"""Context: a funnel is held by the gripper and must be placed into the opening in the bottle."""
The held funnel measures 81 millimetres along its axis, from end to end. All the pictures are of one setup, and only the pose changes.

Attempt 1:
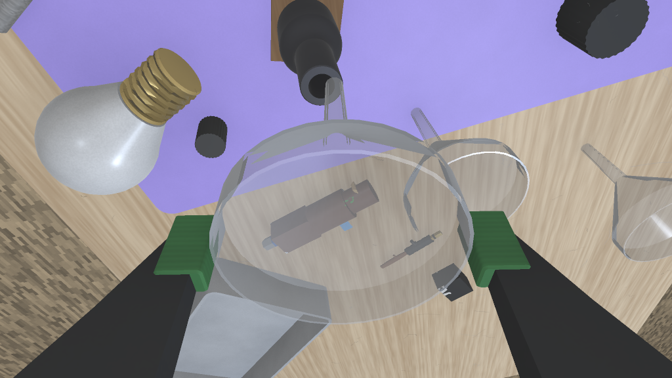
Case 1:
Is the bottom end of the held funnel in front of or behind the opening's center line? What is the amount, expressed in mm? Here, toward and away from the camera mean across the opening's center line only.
in front, 0.6 mm
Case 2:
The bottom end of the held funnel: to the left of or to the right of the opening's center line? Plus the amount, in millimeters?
right, 4.6 mm
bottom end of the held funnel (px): (334, 85)

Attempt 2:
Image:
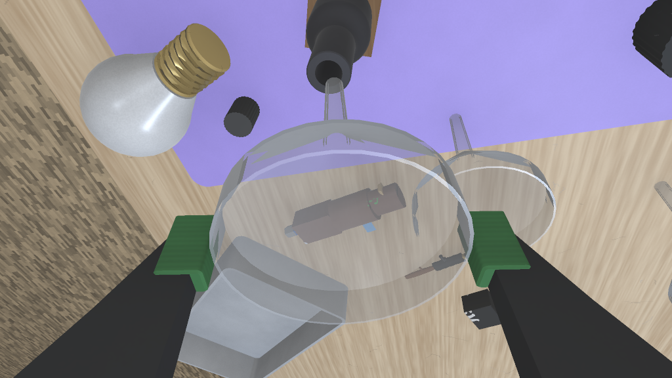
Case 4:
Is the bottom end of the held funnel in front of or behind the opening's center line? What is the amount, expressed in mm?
behind, 3.7 mm
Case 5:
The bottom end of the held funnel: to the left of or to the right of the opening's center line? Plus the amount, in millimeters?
right, 3.0 mm
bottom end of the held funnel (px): (334, 85)

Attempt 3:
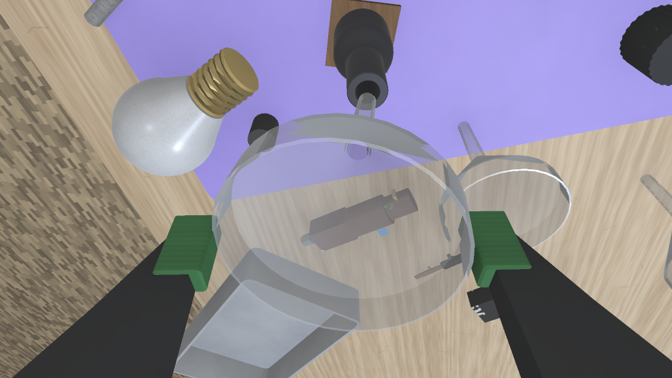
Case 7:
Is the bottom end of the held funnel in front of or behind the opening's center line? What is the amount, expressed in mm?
in front, 1.5 mm
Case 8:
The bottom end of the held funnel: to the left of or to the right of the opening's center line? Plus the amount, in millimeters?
left, 0.5 mm
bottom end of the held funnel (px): (367, 100)

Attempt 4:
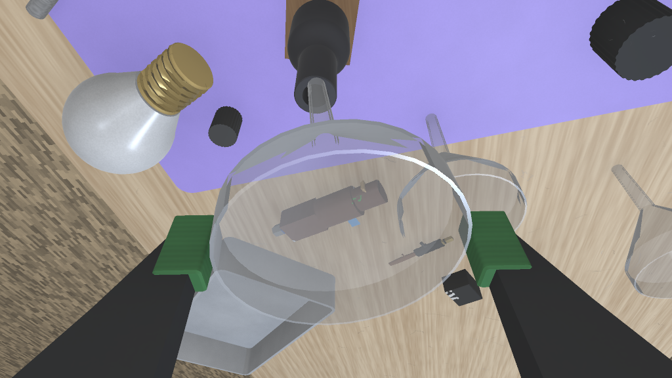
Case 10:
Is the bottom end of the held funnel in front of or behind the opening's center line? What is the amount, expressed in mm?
in front, 6.0 mm
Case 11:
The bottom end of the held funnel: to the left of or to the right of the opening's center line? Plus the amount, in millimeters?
right, 0.1 mm
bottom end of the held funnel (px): (316, 85)

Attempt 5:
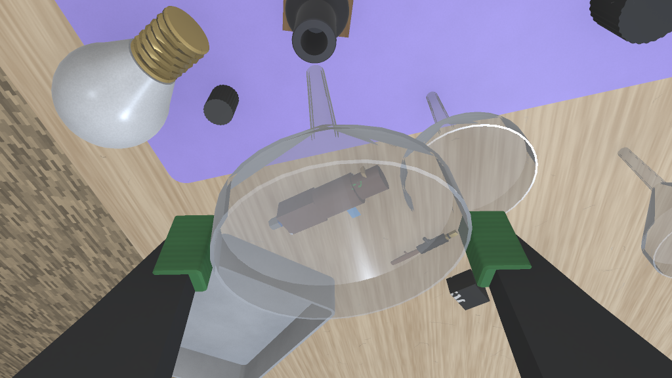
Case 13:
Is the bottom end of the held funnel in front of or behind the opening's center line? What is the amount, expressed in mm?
behind, 7.3 mm
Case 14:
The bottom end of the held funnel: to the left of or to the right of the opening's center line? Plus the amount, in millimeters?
right, 1.5 mm
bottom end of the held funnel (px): (315, 73)

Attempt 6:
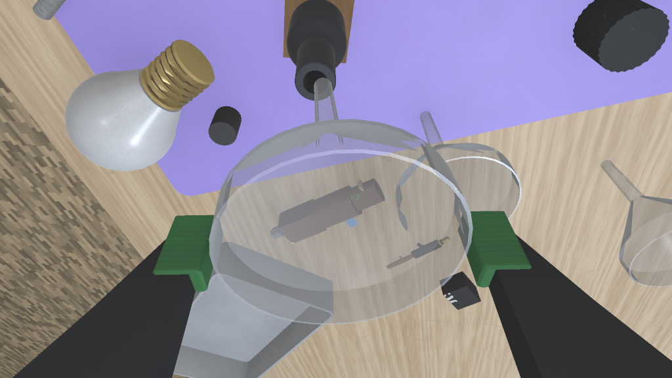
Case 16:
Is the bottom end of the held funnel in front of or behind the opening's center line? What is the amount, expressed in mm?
in front, 4.5 mm
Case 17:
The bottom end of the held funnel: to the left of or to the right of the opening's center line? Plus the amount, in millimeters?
right, 2.9 mm
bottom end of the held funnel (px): (322, 86)

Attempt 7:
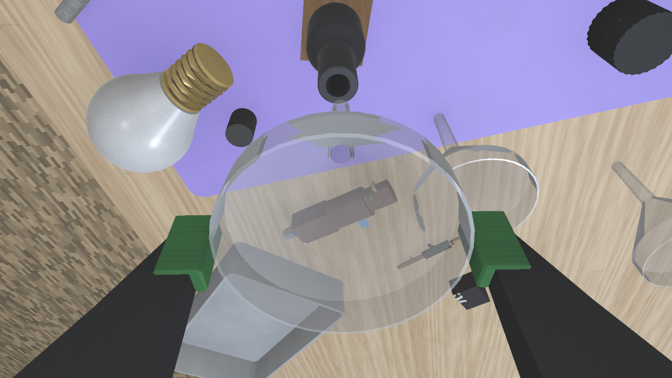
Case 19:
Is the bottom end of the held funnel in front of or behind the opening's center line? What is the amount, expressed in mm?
behind, 2.5 mm
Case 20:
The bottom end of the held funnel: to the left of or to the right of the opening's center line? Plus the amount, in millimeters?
right, 0.7 mm
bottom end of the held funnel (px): (341, 107)

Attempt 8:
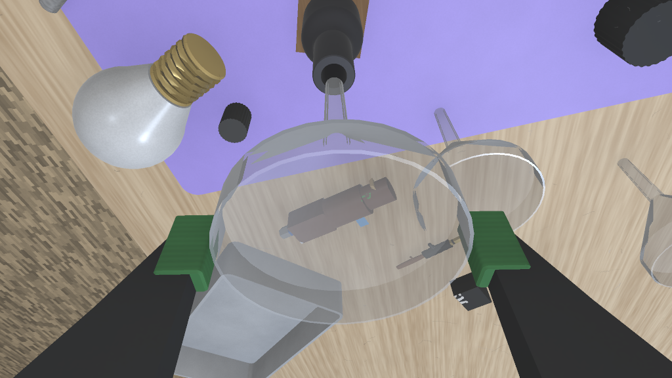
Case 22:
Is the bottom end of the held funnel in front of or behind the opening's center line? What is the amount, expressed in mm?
0.0 mm
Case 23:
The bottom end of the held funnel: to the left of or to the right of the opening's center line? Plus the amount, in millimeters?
0.0 mm
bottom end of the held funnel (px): (334, 85)
